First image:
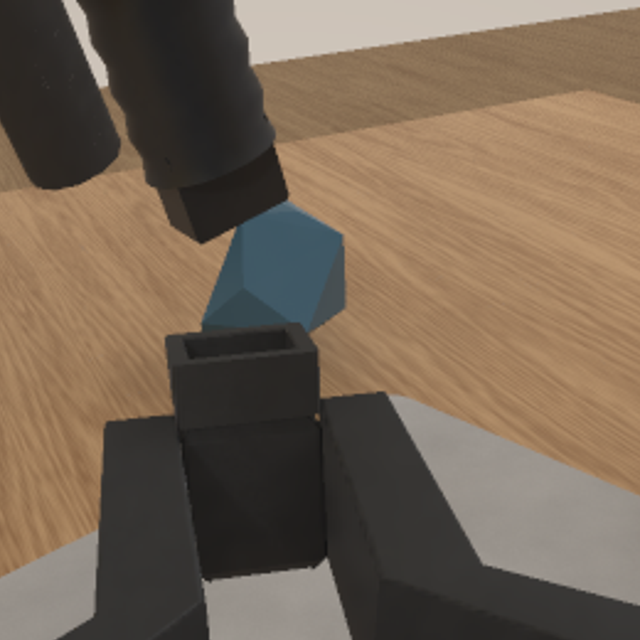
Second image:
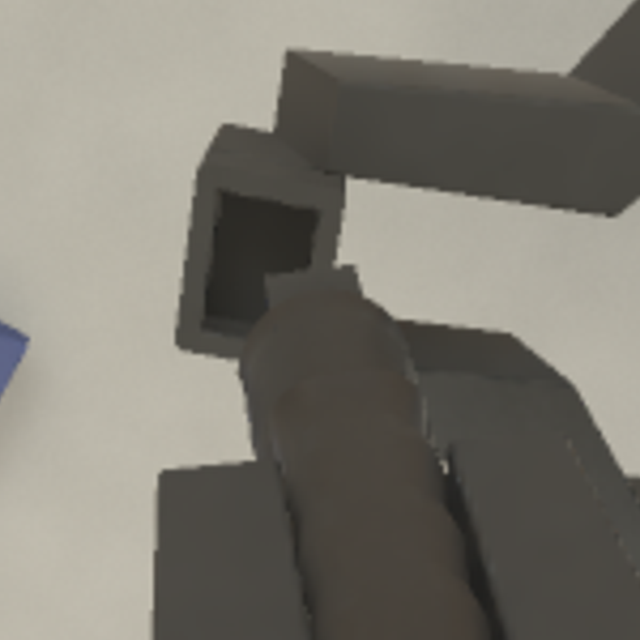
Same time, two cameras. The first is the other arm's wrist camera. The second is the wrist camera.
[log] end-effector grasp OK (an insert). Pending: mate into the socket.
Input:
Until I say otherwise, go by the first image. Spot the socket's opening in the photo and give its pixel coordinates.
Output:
(238,342)
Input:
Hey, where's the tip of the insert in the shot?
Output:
(230,214)
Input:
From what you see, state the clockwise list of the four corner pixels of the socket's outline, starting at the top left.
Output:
(183,338), (284,327), (297,347), (188,358)
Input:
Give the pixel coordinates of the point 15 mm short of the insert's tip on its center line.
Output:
(168,36)
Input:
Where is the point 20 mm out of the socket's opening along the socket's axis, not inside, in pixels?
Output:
(220,122)
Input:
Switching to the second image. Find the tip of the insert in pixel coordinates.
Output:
(315,326)
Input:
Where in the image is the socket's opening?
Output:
(258,271)
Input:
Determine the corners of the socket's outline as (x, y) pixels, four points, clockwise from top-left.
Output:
(219,191), (318,211), (296,348), (200,330)
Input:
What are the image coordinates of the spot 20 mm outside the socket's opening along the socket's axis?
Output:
(244,334)
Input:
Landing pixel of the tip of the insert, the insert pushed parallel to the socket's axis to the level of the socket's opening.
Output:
(318,286)
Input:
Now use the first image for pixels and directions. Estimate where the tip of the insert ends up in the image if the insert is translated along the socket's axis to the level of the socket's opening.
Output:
(242,356)
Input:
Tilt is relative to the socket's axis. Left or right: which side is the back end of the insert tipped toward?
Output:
Left
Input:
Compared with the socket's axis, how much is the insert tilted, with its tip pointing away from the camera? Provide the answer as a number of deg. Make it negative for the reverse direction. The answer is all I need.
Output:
12.6
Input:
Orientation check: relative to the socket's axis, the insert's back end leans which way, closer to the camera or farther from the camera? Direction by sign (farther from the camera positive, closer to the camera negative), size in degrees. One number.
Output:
-12.6
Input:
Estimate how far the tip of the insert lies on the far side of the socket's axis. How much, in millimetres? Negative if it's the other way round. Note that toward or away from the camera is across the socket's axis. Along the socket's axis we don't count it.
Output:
-4.8
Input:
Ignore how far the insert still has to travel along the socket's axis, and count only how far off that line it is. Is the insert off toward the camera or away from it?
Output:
toward
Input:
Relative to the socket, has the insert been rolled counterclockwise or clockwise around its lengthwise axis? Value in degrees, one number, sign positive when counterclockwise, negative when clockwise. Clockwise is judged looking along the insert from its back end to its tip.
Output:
16.6
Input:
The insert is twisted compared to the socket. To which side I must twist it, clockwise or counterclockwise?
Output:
Clockwise
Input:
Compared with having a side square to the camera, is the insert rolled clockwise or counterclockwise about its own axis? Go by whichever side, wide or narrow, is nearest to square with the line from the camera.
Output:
counterclockwise
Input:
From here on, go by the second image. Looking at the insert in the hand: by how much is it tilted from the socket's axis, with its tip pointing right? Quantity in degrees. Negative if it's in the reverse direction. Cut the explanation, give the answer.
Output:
-7.4
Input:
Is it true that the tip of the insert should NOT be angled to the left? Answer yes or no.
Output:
yes
